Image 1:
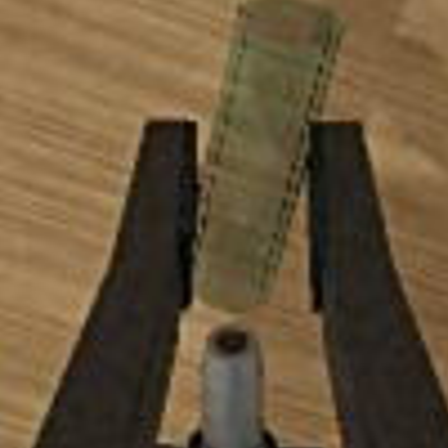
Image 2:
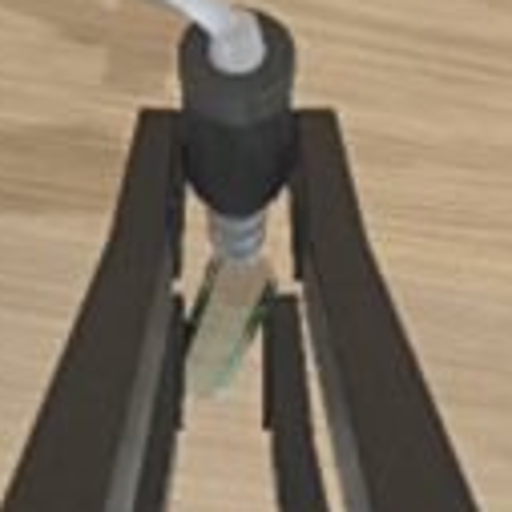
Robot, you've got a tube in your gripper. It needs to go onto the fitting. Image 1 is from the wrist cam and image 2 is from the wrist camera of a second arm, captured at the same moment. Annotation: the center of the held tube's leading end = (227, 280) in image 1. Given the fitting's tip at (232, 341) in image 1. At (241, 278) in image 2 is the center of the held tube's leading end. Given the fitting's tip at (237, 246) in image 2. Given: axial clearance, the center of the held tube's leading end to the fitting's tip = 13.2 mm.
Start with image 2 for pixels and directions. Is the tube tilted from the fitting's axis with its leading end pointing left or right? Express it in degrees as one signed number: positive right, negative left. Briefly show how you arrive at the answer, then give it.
Leading end at (241, 278)
30 mm back along its center line: (215, 339)
If it were straight, that would be at (241, 340)
The difference has a component of 25.4 px left
At about 4.72 px/mm, that's 25.4 / 4.72 = 5.4 mm
Its tail end leans asin(5.4 / 30) = 10° that way, so its leading end points right
Answer: +10
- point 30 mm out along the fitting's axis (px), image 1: (232, 192)
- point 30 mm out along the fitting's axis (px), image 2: (237, 313)
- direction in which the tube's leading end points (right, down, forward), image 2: [0.13, -0.60, -0.79]
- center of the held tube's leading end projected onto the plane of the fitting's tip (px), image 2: (241, 247)
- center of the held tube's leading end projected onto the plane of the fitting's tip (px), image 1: (227, 342)
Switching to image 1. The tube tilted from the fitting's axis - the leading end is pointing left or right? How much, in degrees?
10 degrees left
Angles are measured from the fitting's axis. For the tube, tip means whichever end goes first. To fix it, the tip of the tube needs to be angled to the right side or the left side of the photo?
It needs to be angled to the right side.
